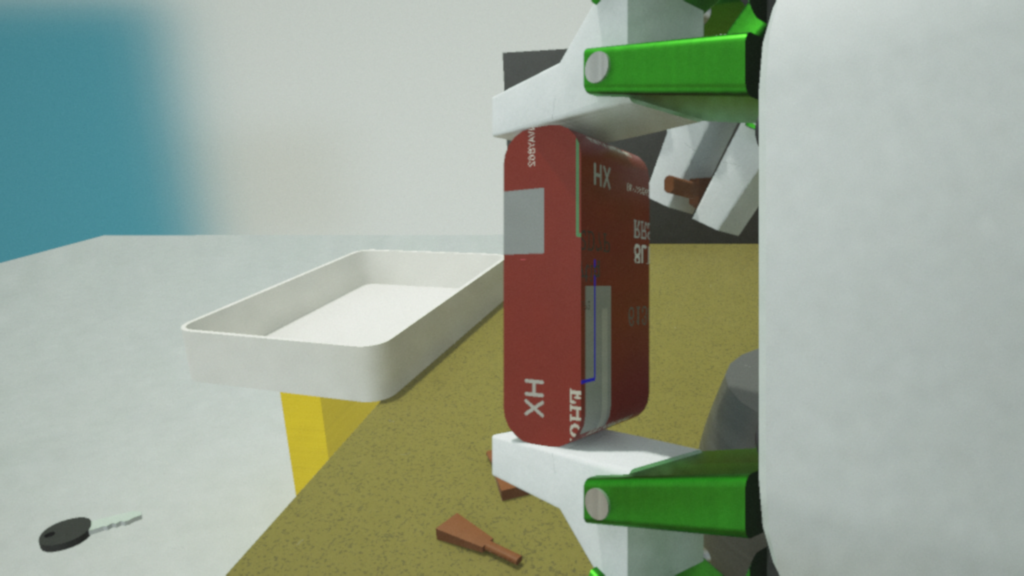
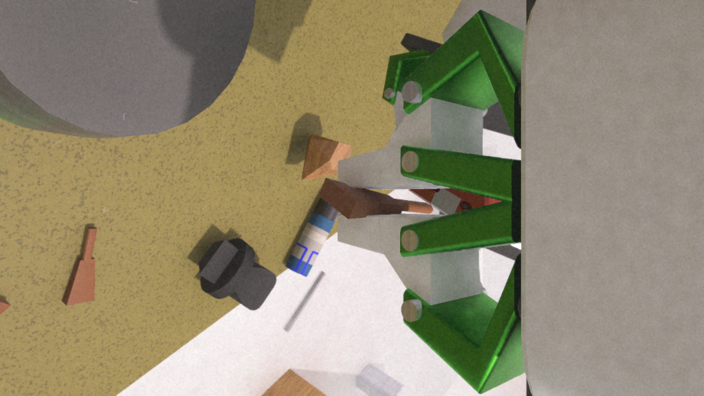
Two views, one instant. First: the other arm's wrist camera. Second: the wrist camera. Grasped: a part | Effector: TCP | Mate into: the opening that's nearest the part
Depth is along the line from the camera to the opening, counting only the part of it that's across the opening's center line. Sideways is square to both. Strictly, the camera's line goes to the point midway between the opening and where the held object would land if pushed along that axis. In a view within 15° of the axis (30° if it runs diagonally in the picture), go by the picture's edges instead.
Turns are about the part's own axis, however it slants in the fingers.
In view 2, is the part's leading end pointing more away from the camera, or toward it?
away
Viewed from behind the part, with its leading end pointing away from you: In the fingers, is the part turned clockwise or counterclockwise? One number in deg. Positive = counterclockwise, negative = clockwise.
-27
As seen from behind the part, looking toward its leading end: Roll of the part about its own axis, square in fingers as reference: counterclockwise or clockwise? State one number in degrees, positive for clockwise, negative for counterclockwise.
27
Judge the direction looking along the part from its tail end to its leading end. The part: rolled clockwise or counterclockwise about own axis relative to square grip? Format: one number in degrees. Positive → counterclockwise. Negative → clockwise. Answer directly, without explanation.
-27
